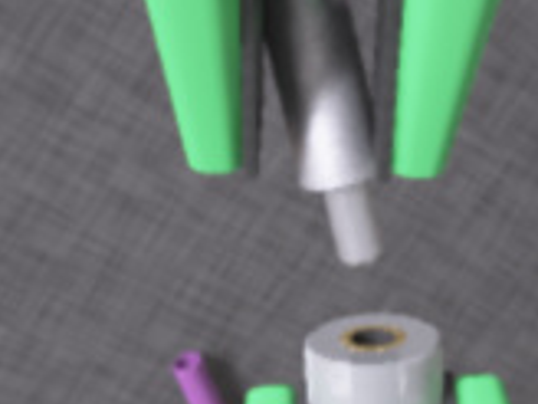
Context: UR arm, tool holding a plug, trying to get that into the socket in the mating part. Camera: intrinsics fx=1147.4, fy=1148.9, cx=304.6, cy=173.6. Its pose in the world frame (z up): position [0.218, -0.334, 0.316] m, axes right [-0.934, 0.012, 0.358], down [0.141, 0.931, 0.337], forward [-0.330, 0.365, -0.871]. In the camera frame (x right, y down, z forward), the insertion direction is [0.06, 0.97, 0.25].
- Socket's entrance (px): [373, 337]

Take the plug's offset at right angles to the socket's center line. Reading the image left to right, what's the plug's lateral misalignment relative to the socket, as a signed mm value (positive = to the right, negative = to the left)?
-0.7 mm
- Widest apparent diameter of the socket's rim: 49 px
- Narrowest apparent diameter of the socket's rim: 19 px

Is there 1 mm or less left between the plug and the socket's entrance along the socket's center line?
No
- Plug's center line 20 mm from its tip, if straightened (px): [355, 97]

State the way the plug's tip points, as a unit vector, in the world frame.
[-0.16, 0.97, 0.19]

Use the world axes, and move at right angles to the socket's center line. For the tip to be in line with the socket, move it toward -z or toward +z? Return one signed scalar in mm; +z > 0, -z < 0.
-1.8

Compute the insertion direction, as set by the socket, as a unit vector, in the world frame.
[0.00, 0.99, 0.13]
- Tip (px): [363, 260]
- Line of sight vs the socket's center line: 68 degrees
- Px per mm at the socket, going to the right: 8.0

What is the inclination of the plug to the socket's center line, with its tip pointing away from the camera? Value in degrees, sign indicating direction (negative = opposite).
1

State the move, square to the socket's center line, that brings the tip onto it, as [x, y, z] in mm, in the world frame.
[-1.6, 0.2, -1.8]

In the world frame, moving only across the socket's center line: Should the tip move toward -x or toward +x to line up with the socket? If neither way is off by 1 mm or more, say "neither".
-x

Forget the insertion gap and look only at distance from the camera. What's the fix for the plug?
Move it away from the camera.

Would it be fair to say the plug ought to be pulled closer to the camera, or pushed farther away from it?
pushed
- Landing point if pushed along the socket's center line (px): [367, 345]
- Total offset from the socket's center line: 2.4 mm
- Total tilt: 10 degrees
